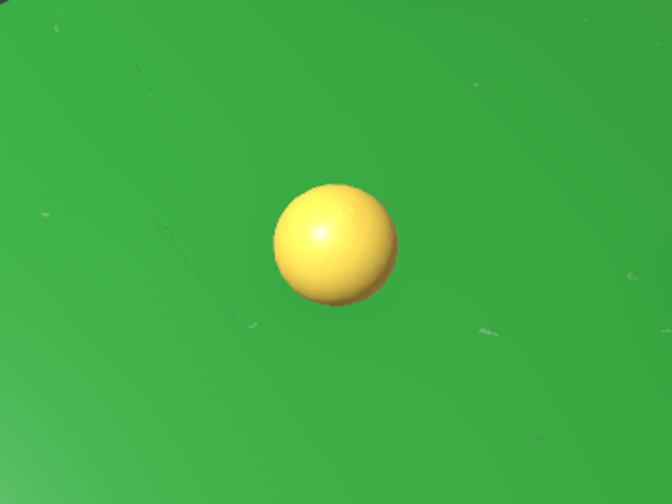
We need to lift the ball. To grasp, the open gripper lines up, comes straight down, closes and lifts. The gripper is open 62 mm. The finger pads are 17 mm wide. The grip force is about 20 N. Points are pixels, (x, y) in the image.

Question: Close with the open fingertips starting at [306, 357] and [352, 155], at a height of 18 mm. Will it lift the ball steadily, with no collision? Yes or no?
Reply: Yes
